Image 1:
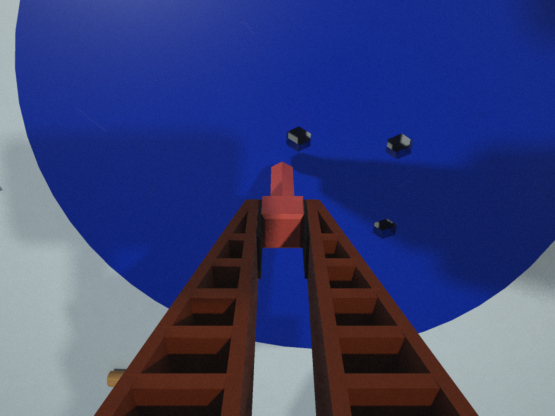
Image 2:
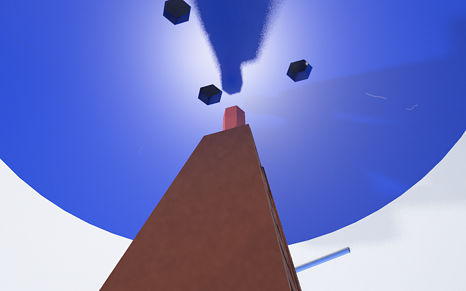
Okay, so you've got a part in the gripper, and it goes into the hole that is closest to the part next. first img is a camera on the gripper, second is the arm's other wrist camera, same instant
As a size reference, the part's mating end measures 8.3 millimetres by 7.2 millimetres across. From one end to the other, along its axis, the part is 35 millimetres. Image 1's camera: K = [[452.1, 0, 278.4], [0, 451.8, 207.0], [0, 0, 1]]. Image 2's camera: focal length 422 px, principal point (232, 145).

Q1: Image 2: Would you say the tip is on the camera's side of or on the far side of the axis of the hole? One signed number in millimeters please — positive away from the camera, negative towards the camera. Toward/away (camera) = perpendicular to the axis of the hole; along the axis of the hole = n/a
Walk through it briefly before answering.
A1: Image 2: tip at (233, 115), hole at (210, 95)
Image 1: tip at (281, 172), hole at (298, 139)
Let g be the gap along the axis, d the offset away from image 2's camera, and s the offset to the right in image 2
s ≈ 8.6 mm
In image 2 it looks 7.1 mm out along the axis: 0.56 g + 0.83 d - 0.04 s = 7.1
In image 1 it looks -2.8 mm across the axis (right is positive): -1.0 d - 0.1 s = -2.8
Solving: g = 10.4 mm, d = 1.9 mm
Answer: 1.9

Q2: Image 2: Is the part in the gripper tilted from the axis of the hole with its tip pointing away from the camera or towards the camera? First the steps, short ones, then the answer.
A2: If it were straight, the part would be seen about 37° from end-on
It's seen about 29° from end-on
Its tail end leans 37 - 29 = 8° towards the camera, so its tip points away from the camera
Answer: away

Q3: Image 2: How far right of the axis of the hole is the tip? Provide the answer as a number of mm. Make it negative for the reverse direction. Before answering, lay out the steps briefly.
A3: Tip at (233, 115), hole at (210, 95)
Gap along the axis ≈ 10.6 mm
Pushed straight in, it lands at (232, 98)
Its miss has a component of 22.6 px right
Scale that way ≈ 2.62 px/mm
Offset = 22.6 / 2.62 = 8.6 mm
Answer: 8.6
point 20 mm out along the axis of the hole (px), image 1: (292, 165)
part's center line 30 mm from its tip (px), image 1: (282, 223)
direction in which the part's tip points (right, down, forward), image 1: [0.00, -0.55, 0.84]
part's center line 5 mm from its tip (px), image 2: (233, 121)
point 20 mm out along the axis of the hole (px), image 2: (209, 127)
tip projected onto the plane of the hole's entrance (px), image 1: (285, 158)

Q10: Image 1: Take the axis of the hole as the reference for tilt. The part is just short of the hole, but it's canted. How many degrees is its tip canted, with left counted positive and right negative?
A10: +8°

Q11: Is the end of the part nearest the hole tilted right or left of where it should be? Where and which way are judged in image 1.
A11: left
